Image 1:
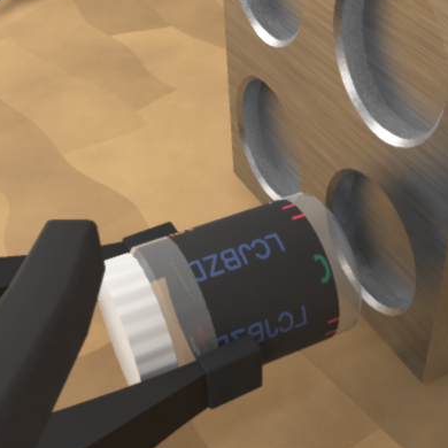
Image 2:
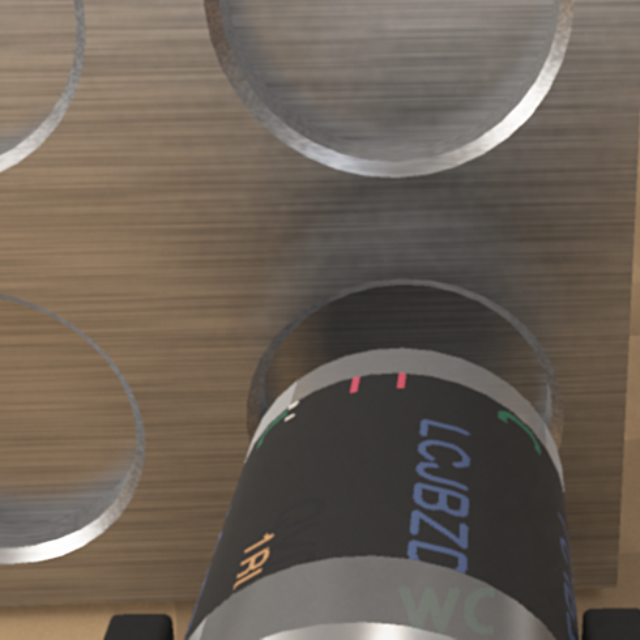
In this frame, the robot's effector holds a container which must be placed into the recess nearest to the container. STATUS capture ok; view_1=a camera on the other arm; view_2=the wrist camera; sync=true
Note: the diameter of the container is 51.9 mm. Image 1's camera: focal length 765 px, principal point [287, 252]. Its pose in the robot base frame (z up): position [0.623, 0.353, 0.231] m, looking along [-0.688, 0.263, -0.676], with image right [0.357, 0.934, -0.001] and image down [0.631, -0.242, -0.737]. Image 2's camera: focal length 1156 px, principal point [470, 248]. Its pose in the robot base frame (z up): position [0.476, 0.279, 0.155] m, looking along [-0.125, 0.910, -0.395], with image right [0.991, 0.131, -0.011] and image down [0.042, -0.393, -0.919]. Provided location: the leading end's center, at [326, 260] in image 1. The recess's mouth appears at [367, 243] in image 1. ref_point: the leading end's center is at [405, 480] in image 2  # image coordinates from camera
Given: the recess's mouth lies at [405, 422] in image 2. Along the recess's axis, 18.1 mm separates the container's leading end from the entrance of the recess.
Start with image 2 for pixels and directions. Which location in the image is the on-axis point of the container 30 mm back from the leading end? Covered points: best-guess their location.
[391, 604]

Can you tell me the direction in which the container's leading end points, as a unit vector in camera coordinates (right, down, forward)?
[0.02, -0.40, 0.92]

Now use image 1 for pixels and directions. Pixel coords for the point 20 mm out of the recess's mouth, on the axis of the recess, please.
[321, 262]

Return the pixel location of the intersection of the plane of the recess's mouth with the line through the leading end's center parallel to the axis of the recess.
[367, 243]

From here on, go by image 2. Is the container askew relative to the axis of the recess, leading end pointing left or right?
right

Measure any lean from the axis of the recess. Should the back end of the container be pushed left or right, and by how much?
Right, 3°

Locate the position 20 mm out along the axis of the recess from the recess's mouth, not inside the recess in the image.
[403, 487]

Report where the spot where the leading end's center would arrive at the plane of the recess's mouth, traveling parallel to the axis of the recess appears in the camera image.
[407, 422]

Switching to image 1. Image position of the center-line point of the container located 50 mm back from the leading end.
[195, 308]
